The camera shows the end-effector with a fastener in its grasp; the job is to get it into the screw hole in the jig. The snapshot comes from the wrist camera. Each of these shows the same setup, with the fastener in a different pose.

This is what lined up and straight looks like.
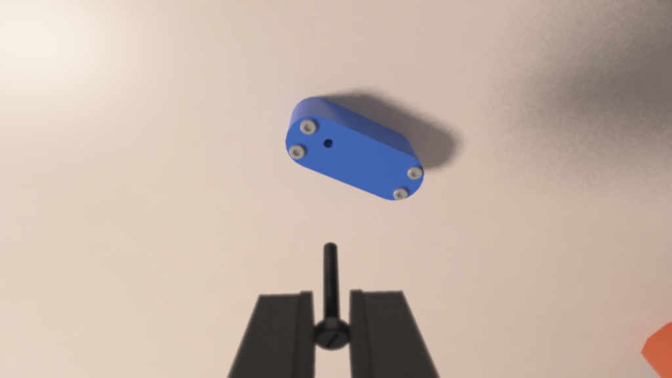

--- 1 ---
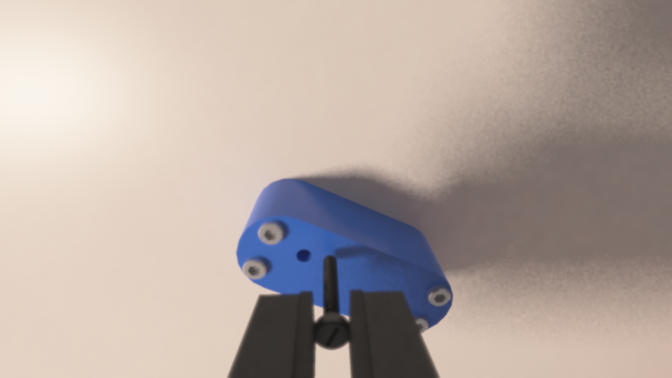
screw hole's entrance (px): (303, 255)
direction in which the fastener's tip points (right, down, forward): [-0.04, -0.34, 0.94]
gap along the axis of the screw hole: 2.2 mm

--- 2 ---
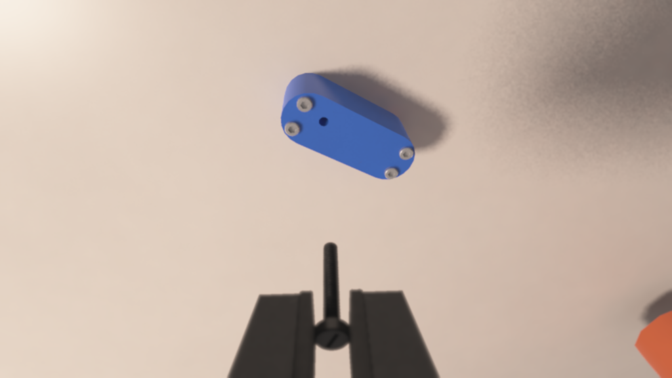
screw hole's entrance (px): (323, 121)
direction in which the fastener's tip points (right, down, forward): [-0.03, -0.53, 0.85]
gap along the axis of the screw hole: 56.8 mm

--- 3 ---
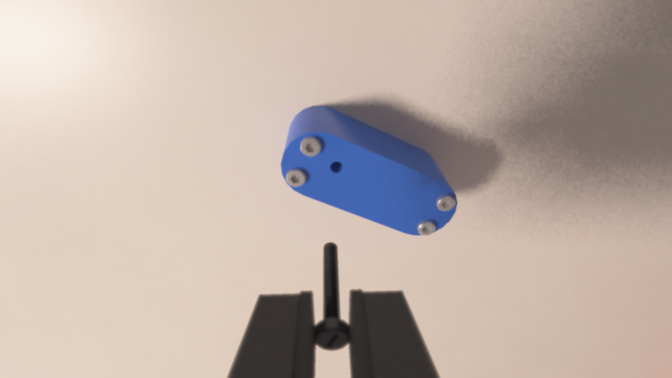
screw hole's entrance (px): (336, 167)
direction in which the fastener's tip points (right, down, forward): [-0.03, -0.53, 0.85]
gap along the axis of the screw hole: 24.9 mm

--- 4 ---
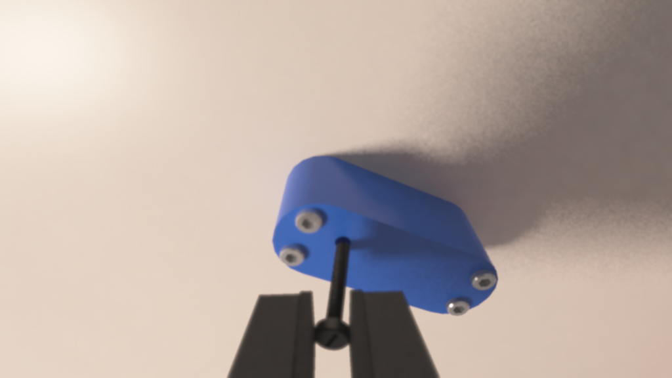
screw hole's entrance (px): (342, 242)
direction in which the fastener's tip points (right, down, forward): [0.10, -0.53, 0.84]
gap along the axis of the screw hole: 0.3 mm

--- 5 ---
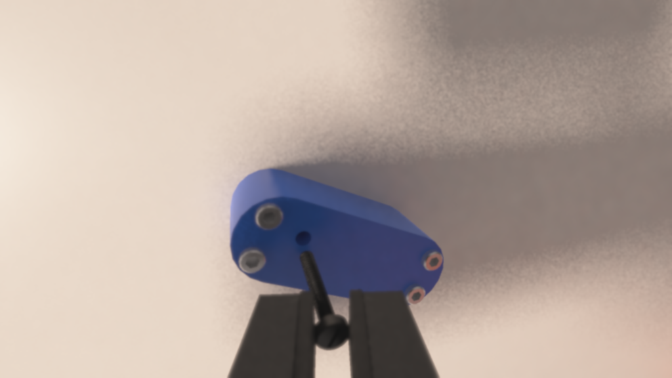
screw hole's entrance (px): (303, 238)
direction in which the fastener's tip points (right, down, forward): [-0.28, -0.42, 0.86]
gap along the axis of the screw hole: 1.3 mm

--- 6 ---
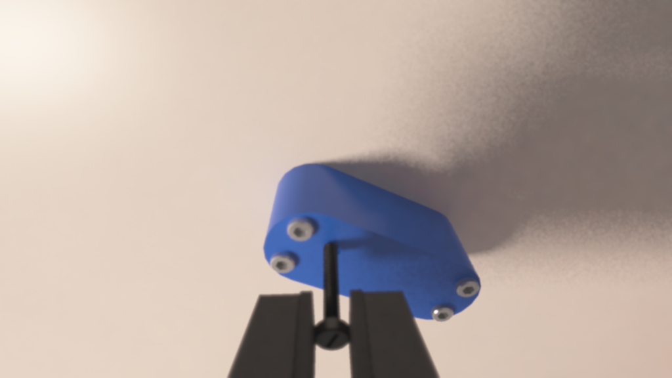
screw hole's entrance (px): (333, 250)
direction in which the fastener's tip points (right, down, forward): [-0.04, -0.53, 0.85]
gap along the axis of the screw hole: 0.3 mm

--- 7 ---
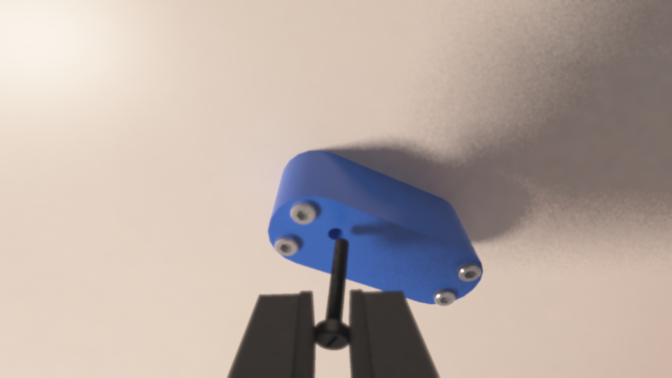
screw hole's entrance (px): (335, 234)
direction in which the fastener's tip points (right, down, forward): [0.09, -0.59, 0.80]
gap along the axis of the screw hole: 3.5 mm
